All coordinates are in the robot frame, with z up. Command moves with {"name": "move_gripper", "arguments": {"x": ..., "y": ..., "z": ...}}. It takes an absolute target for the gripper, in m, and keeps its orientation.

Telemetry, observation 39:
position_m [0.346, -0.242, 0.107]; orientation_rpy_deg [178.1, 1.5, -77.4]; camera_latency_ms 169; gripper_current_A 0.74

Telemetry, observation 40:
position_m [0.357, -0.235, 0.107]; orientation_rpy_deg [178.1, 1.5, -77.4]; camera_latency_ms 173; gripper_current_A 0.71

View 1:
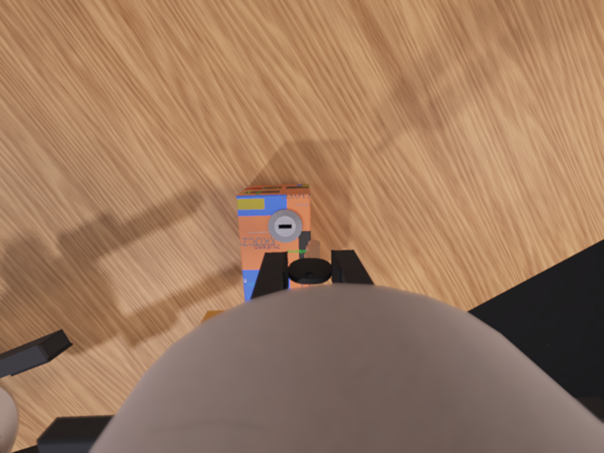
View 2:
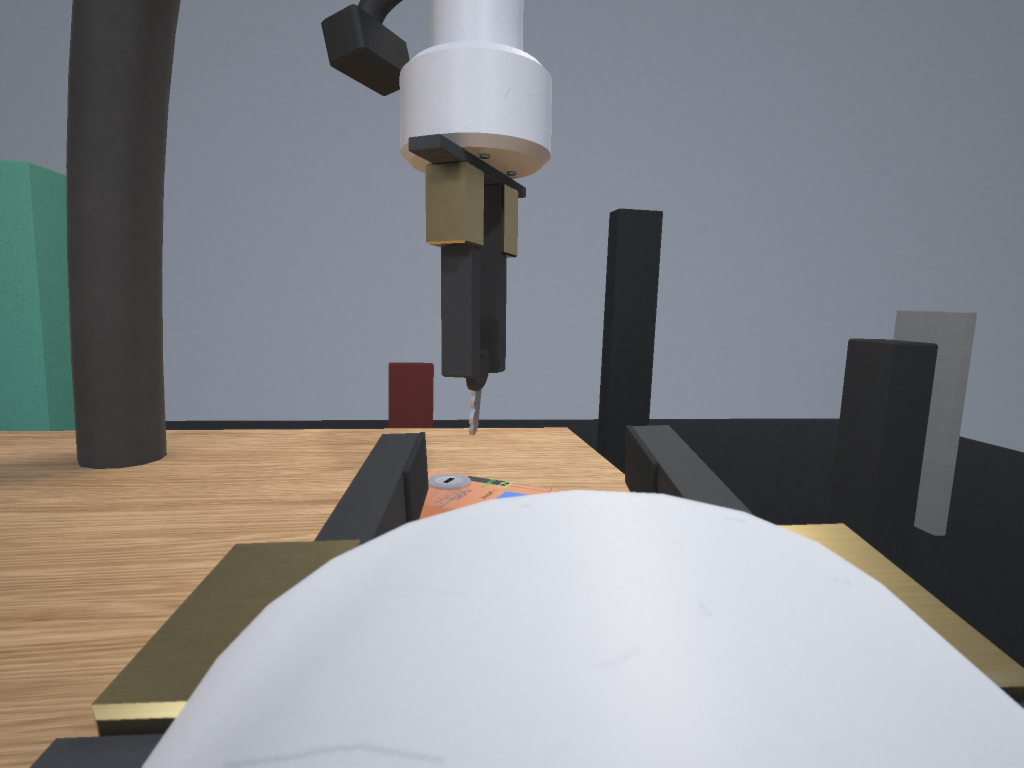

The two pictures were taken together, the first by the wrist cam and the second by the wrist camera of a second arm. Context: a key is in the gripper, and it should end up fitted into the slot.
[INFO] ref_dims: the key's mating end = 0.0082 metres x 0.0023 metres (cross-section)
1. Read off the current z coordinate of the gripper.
0.107
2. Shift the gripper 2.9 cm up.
{"name": "move_gripper", "arguments": {"x": 0.357, "y": -0.235, "z": 0.136}}
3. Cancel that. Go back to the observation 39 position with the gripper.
{"name": "move_gripper", "arguments": {"x": 0.346, "y": -0.242, "z": 0.107}}
